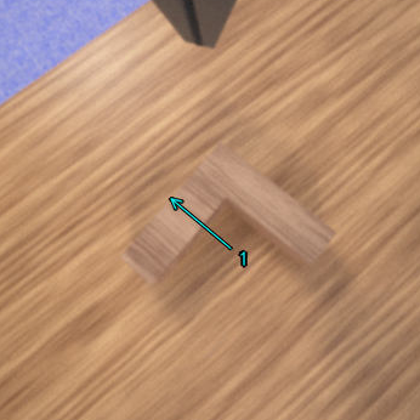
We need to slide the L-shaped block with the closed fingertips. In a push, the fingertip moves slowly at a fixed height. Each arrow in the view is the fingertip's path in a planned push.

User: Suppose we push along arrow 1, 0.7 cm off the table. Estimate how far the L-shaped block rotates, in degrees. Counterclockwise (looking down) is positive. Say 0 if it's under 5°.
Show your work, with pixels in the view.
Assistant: The push goes from [230, 248] to [171, 199].
In the view, it goes mostly left.
The center of mass is at [226, 215].
The push's line passes below the center of mass.
Pushing left, below the center of mass, turns it clockwise.
Answer: -29
